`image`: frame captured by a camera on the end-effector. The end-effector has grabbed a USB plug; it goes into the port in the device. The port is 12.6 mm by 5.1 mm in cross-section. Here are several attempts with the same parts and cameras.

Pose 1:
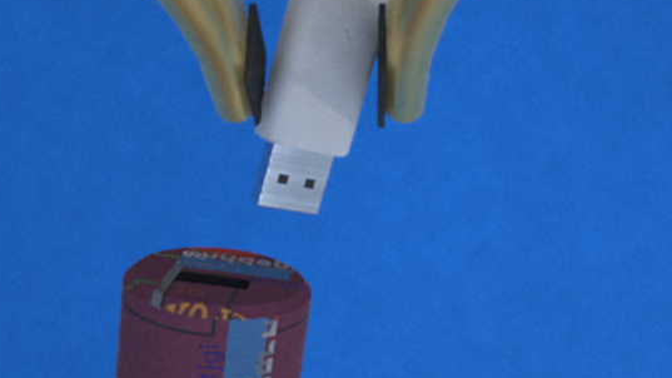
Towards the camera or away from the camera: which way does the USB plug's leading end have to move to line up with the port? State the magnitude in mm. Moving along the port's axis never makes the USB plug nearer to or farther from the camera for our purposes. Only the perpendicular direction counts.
Towards, 8.6 mm

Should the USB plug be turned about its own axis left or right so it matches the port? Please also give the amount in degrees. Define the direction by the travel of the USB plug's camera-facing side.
Left, 27 degrees

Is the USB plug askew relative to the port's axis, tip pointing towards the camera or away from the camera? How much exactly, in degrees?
Away, 1 degree

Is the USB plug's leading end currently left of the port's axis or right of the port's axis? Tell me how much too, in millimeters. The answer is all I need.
Right, 11.0 mm

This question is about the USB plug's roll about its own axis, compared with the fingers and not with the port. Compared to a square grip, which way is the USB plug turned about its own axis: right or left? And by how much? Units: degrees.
Right, 26 degrees
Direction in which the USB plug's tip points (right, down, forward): [-0.28, 0.93, 0.24]

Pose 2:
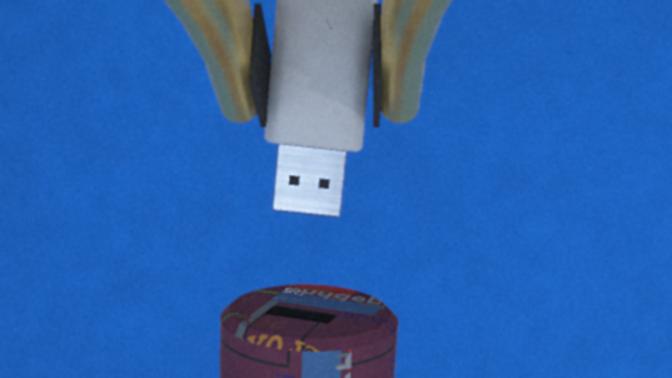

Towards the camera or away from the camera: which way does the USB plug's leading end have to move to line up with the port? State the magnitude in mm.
Towards, 1.5 mm

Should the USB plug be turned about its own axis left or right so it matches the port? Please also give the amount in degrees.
Left, 16 degrees

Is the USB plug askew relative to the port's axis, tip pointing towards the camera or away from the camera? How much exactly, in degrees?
Towards, 4 degrees

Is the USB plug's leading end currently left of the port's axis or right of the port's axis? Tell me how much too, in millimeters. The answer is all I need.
Right, 0.5 mm

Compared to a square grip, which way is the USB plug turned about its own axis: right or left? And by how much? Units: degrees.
0 degrees
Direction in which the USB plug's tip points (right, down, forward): [-0.11, 0.98, 0.14]

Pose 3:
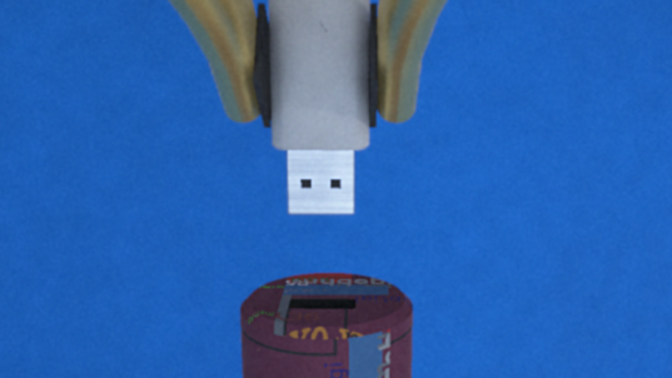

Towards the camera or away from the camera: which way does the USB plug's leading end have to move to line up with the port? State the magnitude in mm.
0.0 mm

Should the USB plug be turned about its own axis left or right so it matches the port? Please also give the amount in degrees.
0 degrees

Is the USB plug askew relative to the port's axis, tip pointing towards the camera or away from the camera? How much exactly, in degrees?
0 degrees

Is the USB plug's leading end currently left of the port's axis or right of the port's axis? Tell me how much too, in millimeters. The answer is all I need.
0.0 mm

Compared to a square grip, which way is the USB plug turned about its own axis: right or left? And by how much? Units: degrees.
0 degrees
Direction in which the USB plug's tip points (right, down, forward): [0.00, 0.97, 0.24]

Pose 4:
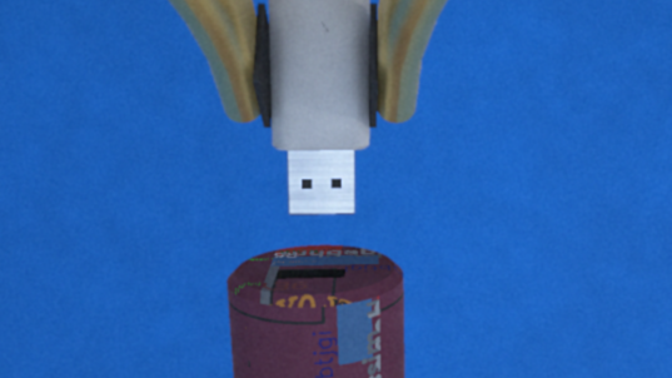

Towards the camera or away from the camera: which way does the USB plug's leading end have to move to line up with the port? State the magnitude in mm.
Towards, 1.6 mm

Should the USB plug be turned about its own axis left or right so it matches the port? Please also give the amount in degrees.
Left, 4 degrees

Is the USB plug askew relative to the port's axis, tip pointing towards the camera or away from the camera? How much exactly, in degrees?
0 degrees

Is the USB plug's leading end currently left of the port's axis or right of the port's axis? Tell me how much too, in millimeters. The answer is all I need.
Right, 2.4 mm

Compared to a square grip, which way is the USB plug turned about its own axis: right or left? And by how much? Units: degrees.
Right, 4 degrees
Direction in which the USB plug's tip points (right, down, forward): [0.00, 0.97, 0.24]

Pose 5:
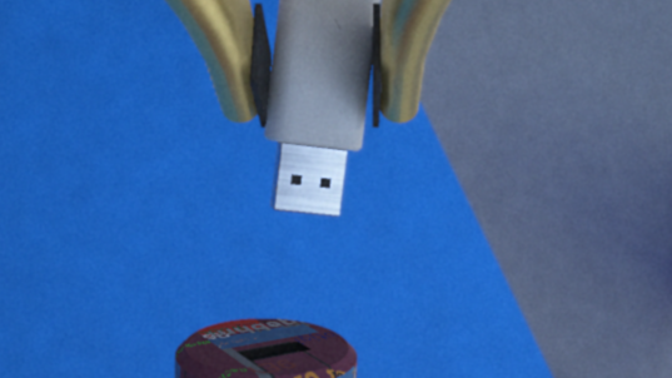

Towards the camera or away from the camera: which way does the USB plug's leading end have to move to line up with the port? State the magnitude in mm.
Towards, 2.8 mm

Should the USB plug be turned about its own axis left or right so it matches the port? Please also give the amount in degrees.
Right, 20 degrees

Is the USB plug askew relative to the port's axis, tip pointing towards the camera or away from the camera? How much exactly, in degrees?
Towards, 4 degrees

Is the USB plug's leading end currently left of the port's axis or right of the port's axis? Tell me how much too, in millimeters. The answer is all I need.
Right, 4.2 mm

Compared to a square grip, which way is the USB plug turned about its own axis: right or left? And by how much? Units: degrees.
Right, 16 degrees
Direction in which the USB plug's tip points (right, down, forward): [-0.13, 0.99, 0.10]

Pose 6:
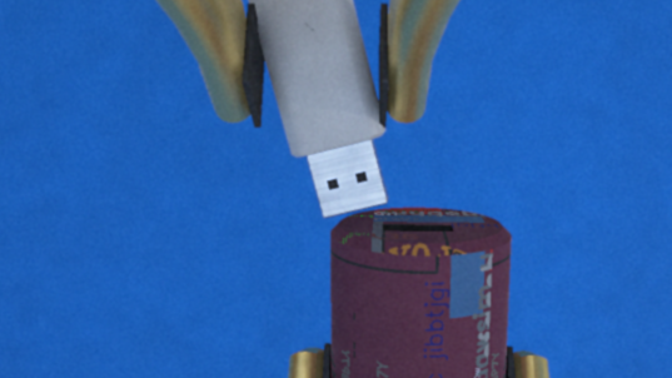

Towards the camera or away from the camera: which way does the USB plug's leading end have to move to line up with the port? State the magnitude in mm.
Towards, 1.6 mm

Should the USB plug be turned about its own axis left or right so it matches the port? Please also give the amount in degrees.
Right, 3 degrees

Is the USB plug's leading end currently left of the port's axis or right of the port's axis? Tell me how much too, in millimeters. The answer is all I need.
Left, 11.2 mm

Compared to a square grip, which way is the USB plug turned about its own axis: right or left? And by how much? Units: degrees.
Left, 5 degrees
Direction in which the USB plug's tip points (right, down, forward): [0.25, 0.95, 0.19]

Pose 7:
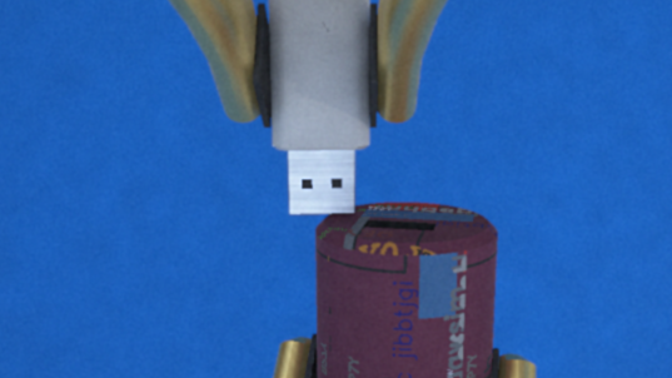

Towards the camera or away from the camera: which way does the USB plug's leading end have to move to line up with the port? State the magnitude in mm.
Towards, 3.6 mm

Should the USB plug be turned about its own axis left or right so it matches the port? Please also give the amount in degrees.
Left, 16 degrees

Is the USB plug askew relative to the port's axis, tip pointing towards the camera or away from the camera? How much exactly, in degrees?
0 degrees

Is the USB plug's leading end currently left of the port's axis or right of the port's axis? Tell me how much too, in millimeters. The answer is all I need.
Left, 14.2 mm

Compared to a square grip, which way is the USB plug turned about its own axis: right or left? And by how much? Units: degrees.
Right, 5 degrees
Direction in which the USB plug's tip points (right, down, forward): [0.00, 0.97, 0.24]

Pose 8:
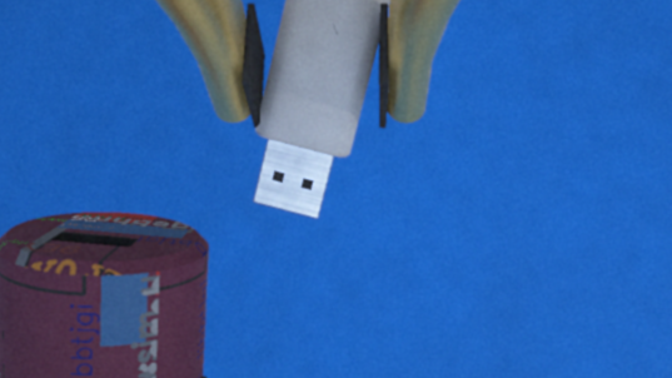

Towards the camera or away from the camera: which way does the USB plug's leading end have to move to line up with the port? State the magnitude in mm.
Towards, 11.8 mm

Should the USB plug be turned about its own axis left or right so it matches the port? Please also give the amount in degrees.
0 degrees

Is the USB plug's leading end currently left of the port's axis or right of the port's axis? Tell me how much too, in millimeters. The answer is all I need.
Right, 31.6 mm

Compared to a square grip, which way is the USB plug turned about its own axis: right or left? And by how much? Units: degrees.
0 degrees
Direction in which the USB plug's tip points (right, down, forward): [-0.25, 0.95, 0.19]
